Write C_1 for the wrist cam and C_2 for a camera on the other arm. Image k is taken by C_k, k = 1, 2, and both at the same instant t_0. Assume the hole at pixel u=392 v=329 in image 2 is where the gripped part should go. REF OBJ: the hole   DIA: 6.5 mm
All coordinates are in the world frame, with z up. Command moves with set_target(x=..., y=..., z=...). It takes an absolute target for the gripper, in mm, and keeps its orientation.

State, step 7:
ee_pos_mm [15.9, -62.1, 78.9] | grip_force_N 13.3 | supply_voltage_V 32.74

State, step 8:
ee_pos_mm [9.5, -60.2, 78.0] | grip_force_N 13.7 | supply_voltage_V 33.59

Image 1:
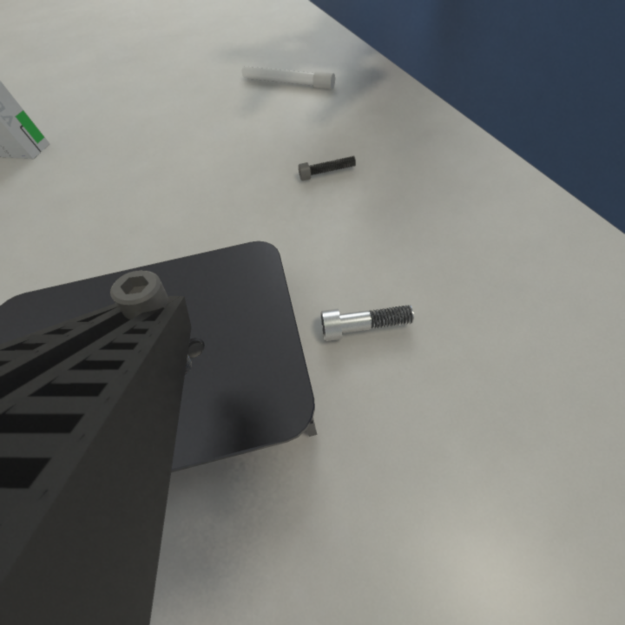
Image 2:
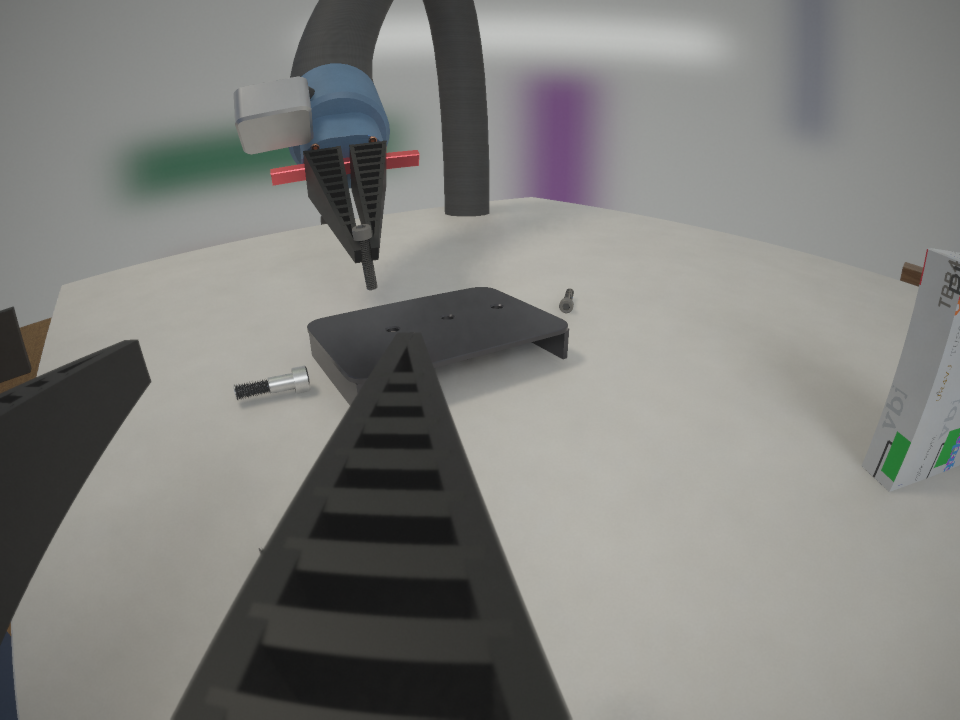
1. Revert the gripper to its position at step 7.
set_target(x=15.9, y=-62.1, z=78.9)
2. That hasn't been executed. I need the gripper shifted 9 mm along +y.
set_target(x=9.5, y=-51.2, z=78.0)
